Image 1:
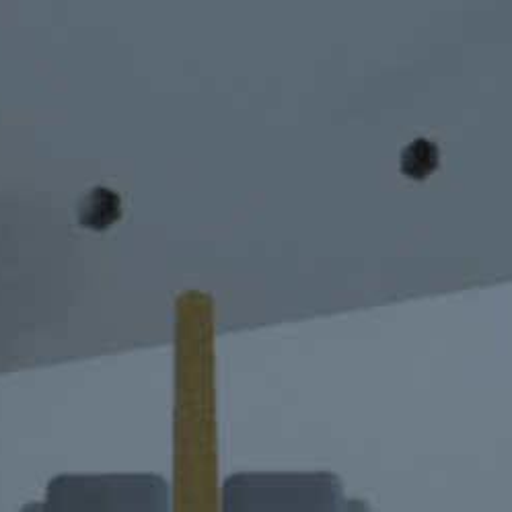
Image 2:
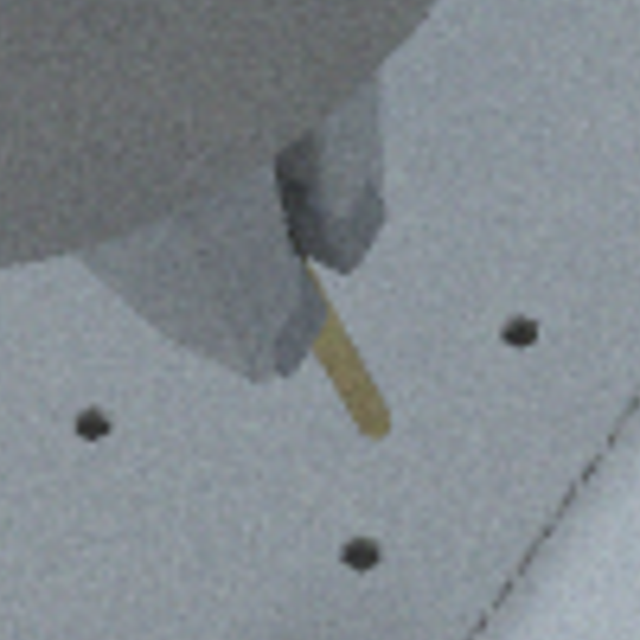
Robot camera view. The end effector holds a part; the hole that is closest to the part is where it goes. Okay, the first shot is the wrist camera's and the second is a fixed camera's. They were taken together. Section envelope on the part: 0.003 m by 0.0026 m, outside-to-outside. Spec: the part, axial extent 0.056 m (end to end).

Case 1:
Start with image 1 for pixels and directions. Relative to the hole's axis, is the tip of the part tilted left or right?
Right

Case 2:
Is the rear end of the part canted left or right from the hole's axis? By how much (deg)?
Left, 18.4°
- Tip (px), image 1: [193, 306]
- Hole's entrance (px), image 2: [361, 553]
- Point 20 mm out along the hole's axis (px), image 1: [179, 313]
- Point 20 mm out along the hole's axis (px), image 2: [352, 416]
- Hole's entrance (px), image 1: [99, 209]

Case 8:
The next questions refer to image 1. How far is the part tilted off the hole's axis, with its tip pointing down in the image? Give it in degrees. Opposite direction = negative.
-1.1

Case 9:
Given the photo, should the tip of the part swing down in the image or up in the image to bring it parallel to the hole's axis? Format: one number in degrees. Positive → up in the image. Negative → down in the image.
-1.1
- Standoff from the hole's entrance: 17 mm
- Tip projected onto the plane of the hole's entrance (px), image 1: [123, 218]
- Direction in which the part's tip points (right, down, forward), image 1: [-0.01, -0.26, 0.97]

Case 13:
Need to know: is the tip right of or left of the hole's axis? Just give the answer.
Right
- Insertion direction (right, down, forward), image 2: [0.06, 0.47, 0.88]
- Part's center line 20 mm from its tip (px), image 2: [328, 339]
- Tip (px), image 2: [376, 424]
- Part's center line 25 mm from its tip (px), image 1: [195, 501]
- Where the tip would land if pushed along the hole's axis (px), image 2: [382, 542]

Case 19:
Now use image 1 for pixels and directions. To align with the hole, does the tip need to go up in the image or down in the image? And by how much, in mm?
Up, 1 mm

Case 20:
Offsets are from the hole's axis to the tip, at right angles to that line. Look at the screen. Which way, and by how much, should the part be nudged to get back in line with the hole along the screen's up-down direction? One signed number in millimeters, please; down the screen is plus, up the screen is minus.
-1 mm
